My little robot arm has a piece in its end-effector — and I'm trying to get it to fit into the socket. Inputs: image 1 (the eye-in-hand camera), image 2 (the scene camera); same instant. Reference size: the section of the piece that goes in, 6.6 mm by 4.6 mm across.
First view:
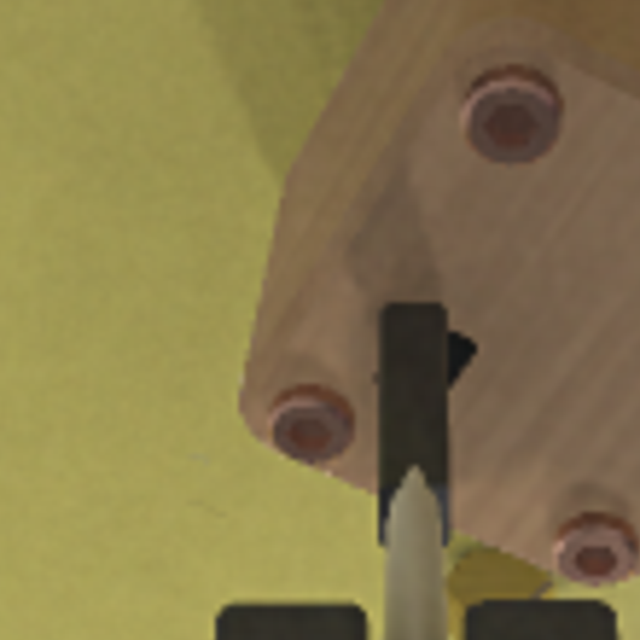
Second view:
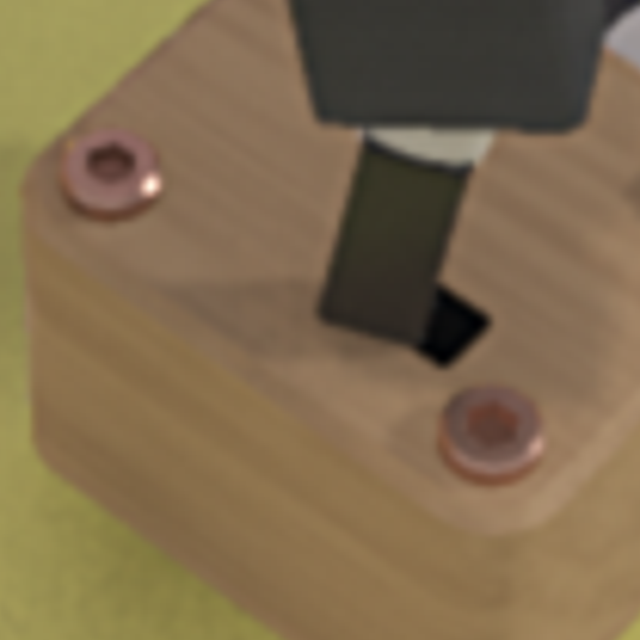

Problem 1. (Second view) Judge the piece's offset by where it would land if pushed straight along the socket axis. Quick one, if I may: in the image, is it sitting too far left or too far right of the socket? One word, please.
left

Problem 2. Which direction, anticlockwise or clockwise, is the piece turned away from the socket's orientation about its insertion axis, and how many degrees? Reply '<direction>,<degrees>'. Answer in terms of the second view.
anticlockwise,27

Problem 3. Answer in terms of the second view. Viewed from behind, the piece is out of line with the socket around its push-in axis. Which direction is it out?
Counterclockwise

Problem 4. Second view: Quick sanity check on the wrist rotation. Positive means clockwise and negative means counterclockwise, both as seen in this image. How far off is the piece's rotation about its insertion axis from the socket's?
-27°

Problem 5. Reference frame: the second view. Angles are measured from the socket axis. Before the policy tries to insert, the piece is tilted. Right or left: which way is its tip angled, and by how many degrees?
Left, 8 degrees

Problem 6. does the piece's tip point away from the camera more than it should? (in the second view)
no

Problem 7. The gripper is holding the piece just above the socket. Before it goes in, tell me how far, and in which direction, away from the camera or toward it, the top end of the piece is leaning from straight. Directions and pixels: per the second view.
4 degrees, away from the camera
